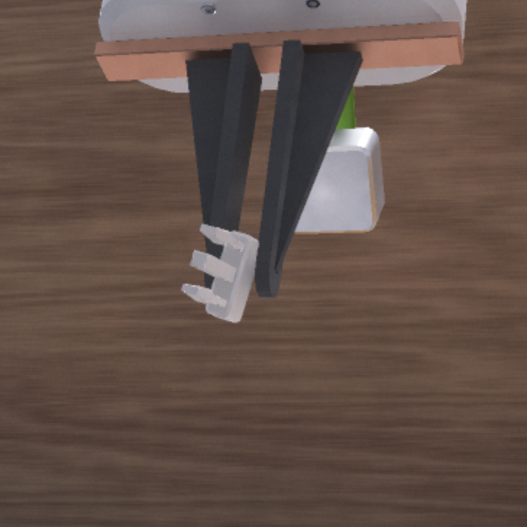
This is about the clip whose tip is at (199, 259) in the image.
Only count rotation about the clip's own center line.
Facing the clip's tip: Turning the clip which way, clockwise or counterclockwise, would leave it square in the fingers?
counterclockwise
